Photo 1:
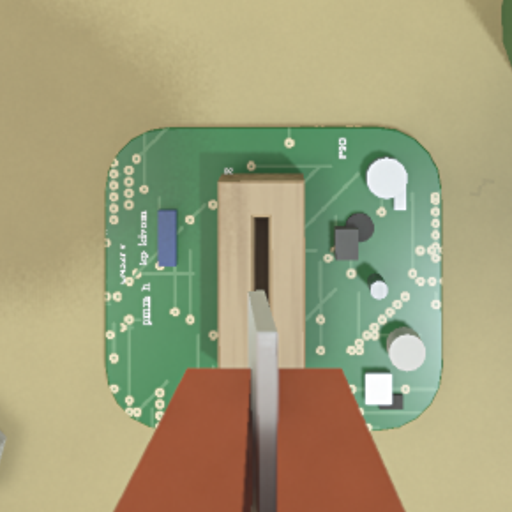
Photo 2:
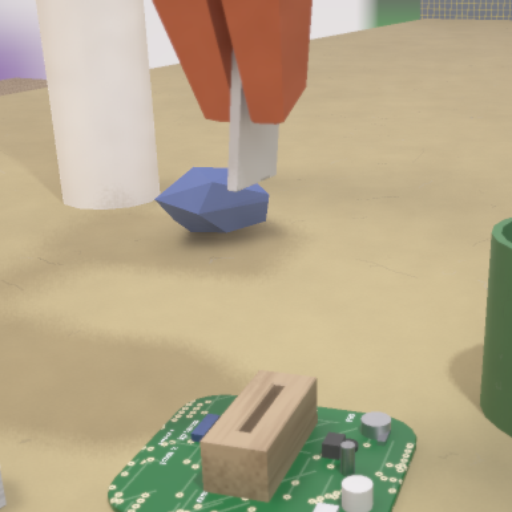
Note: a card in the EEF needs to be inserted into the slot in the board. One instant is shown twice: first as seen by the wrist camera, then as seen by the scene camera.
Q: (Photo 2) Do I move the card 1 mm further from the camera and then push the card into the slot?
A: Not yet. Swing the card's rear end 5° to the left and 3° nearer to the camera, pivoting on its leading end. Then make that move, and slide it straight in.
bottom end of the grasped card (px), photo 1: (256, 384)
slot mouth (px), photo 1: (261, 285)
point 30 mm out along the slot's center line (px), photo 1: (257, 326)
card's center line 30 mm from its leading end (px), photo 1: (266, 450)
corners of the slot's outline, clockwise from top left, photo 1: (253, 217), (269, 217), (269, 352), (253, 352)
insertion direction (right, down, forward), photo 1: [0.02, 0.01, 1.00]
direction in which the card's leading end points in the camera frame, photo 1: [-0.04, 0.10, 0.99]
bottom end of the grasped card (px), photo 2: (253, 182)
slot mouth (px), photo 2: (262, 406)
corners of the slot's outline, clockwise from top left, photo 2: (274, 382), (284, 384), (249, 431), (237, 429)
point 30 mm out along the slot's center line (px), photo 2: (257, 291)
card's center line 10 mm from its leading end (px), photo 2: (255, 136)
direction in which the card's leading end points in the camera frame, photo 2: [-0.07, 0.94, 0.32]
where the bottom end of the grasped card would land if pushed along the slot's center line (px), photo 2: (262, 408)
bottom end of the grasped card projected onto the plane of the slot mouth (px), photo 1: (263, 291)

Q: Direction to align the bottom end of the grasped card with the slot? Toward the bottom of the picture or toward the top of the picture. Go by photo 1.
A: up

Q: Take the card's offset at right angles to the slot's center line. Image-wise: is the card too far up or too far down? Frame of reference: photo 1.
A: Too far down

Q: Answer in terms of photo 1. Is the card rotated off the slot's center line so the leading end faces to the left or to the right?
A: left

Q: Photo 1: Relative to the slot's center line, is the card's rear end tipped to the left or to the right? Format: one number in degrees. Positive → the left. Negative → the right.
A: -3
